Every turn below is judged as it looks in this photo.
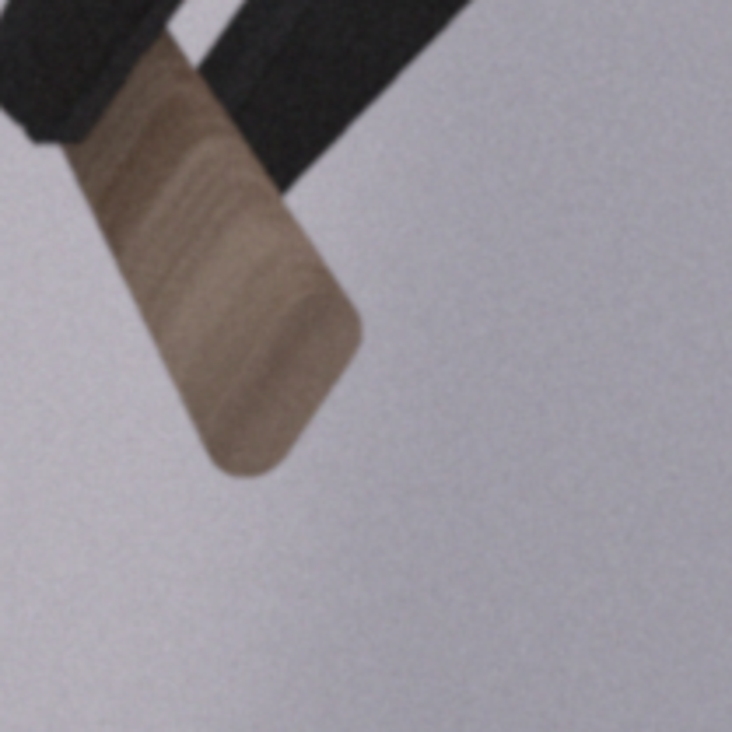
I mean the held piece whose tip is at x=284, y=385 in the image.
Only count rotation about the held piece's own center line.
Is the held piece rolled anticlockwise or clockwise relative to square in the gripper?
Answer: Anticlockwise

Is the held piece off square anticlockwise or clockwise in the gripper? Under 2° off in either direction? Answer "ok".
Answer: Anticlockwise
